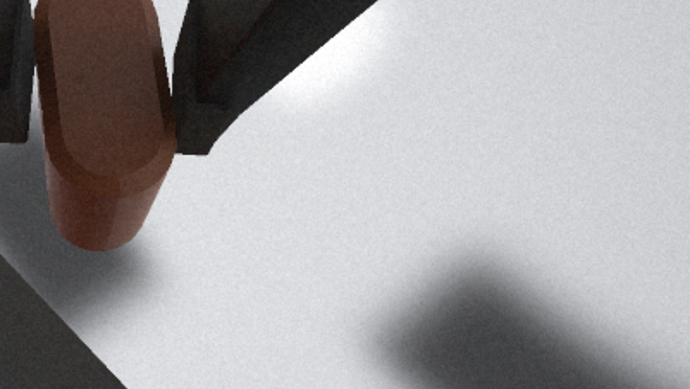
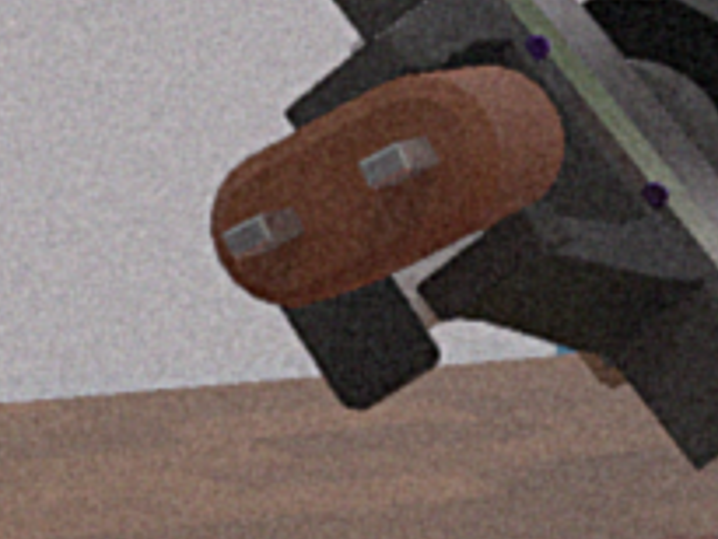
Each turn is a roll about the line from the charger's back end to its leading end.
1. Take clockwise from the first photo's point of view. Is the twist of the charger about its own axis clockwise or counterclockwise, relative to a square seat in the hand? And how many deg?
11° counterclockwise

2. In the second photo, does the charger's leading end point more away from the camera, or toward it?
toward

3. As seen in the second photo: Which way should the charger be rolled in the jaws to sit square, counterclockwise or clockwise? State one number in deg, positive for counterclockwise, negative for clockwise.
11
